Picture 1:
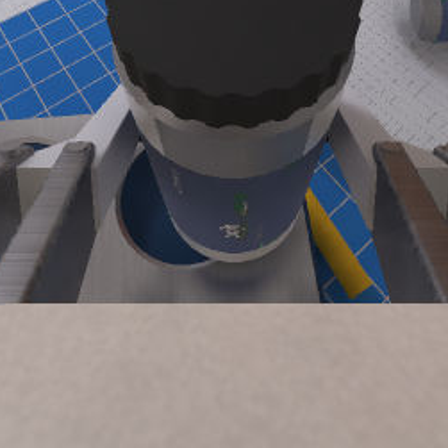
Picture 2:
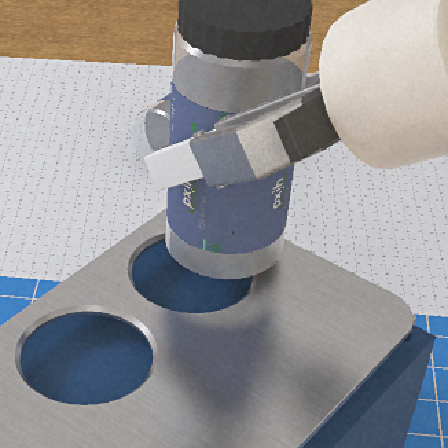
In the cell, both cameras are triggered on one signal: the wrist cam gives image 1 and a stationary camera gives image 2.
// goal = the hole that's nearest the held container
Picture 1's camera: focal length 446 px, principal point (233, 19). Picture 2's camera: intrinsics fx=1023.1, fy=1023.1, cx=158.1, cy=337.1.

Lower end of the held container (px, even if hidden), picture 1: (233, 188)
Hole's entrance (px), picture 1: (187, 189)
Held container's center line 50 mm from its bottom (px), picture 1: (233, 136)
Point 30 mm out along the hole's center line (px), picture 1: (180, 161)
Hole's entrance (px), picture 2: (192, 269)
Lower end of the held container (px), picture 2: (223, 244)
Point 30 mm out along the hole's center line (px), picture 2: (195, 218)
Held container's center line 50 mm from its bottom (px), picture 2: (231, 155)
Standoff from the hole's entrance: 5 mm
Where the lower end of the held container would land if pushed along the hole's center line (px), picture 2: (223, 252)
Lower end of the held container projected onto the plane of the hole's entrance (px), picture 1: (233, 193)
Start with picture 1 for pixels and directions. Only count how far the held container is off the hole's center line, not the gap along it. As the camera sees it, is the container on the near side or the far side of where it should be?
the near side
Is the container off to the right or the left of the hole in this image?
The right
